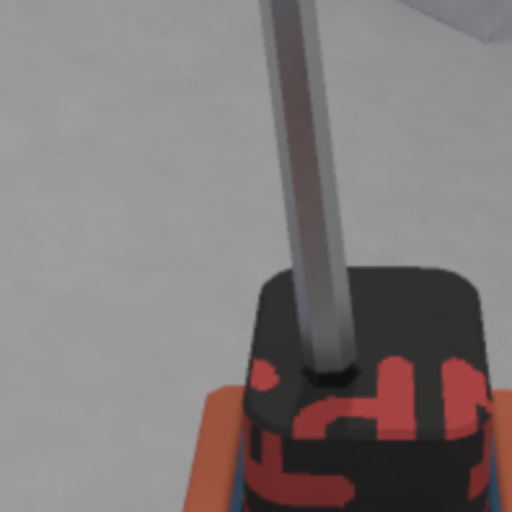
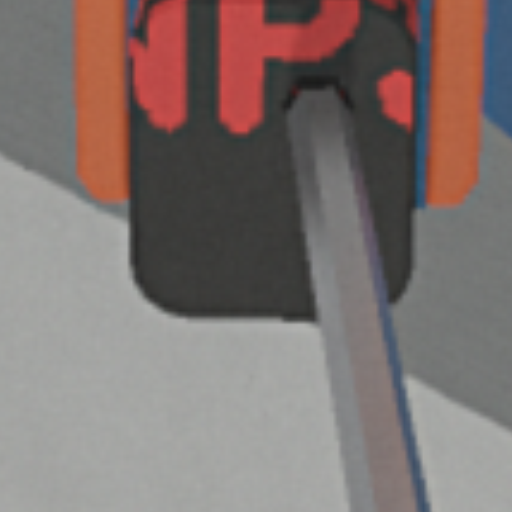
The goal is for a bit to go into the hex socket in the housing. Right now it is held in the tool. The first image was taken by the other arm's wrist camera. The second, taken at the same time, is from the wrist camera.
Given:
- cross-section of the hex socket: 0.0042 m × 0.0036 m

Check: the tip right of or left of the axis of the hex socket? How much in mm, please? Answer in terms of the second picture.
0.0 mm
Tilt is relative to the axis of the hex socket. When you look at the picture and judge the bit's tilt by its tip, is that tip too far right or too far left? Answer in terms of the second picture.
The tip is too far left.
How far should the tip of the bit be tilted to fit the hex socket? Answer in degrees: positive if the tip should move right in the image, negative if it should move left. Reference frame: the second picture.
+7.1°
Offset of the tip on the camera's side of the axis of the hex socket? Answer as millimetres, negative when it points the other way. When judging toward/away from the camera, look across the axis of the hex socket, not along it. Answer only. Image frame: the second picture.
-0.1
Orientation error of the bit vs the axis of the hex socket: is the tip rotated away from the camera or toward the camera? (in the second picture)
Toward
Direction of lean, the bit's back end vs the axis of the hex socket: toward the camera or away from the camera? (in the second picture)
Away
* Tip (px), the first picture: [330, 362]
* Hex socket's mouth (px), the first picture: [330, 371]
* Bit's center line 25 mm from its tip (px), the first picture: [291, 36]
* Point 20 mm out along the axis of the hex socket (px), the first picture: [333, 121]
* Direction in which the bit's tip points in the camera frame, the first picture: [0.10, 0.97, 0.22]
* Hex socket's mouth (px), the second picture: [318, 105]
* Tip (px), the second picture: [317, 111]
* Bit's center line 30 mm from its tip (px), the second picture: [371, 407]
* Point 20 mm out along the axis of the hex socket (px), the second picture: [307, 263]
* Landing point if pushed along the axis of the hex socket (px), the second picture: [318, 106]
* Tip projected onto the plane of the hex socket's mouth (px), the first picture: [330, 370]
